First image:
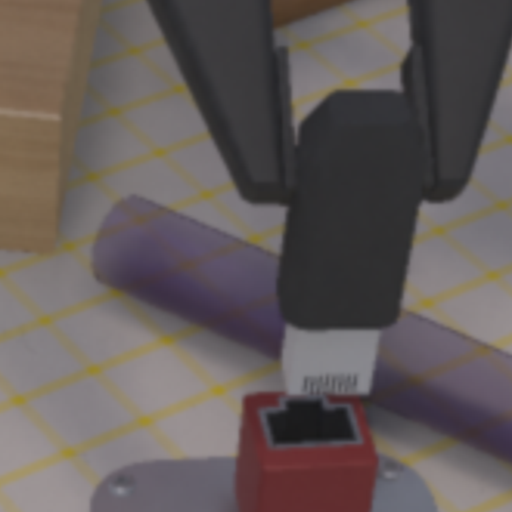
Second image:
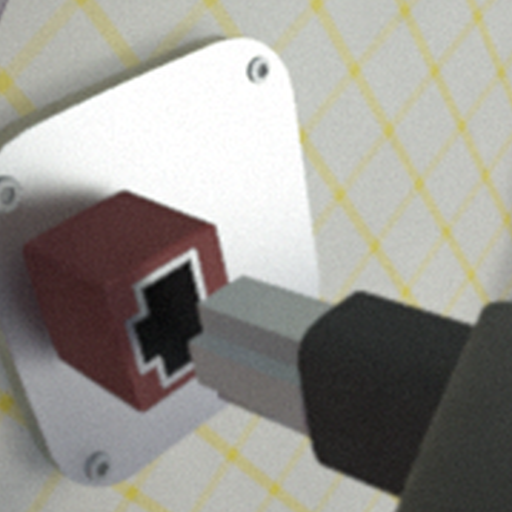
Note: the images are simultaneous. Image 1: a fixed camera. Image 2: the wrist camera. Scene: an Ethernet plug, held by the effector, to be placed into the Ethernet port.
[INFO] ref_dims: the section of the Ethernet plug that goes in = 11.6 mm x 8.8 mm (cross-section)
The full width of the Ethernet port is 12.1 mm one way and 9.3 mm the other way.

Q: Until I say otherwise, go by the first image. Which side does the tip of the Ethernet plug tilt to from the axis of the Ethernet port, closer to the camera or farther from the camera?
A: Farther

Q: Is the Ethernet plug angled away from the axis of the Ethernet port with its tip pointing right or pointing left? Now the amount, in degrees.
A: Left, 1°

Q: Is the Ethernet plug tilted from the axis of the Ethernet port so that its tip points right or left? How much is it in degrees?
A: Left, 1°

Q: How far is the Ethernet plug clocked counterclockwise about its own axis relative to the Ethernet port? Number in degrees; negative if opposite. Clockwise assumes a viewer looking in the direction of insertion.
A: -3

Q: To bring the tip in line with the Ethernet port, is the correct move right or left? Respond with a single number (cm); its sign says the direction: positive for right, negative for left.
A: -0.12

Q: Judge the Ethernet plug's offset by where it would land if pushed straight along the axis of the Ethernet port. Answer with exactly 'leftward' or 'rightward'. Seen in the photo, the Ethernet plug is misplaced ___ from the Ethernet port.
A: rightward
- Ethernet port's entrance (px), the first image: (310, 426)
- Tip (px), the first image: (324, 377)
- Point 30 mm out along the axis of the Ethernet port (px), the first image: (330, 263)
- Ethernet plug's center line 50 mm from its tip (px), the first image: (367, 113)
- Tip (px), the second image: (228, 336)
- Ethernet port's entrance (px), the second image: (178, 319)
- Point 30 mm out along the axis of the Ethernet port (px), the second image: (375, 418)
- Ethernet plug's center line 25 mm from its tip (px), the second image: (424, 410)
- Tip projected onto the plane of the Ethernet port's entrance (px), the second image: (175, 310)
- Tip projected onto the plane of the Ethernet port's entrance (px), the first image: (318, 425)
